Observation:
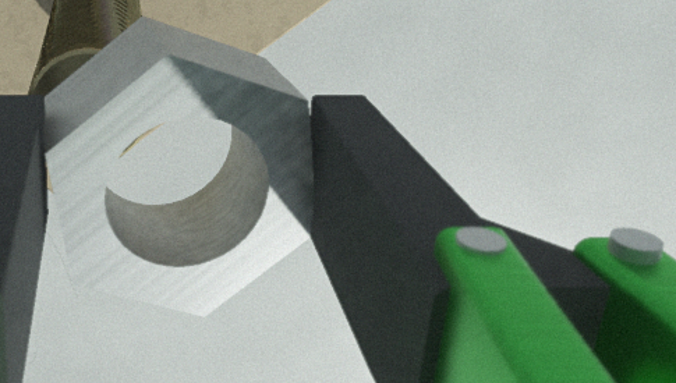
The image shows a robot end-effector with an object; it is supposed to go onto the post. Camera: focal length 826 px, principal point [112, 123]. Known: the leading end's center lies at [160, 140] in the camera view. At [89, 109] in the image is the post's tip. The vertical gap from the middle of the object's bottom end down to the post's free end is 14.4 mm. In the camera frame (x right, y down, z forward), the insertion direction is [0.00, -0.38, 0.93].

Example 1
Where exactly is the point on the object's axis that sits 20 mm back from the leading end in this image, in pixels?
[187, 193]
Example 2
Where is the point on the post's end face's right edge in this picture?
[147, 107]
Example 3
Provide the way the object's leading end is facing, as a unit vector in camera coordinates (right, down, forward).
[-0.14, -0.38, 0.91]
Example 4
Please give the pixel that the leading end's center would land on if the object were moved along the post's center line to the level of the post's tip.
[156, 109]
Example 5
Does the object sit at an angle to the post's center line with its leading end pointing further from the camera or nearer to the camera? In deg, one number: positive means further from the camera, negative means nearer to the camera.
-1
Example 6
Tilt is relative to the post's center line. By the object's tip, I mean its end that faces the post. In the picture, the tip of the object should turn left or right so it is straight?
right
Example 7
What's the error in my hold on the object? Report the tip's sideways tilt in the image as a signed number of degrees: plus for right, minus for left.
-8°
